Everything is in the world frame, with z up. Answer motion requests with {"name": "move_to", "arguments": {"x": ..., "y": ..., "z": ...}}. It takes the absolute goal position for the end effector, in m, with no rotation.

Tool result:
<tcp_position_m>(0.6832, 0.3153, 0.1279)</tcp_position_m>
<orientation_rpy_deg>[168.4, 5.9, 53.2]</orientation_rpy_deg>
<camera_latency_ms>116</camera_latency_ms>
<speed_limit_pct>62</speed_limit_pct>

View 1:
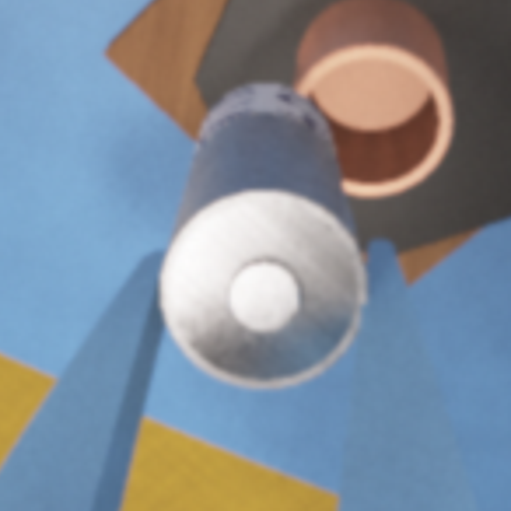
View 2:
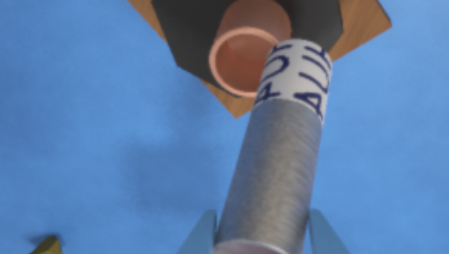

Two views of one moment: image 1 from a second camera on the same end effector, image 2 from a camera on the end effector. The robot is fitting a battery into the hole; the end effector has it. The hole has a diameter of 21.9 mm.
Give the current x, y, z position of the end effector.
(0.6832, 0.3153, 0.1279)
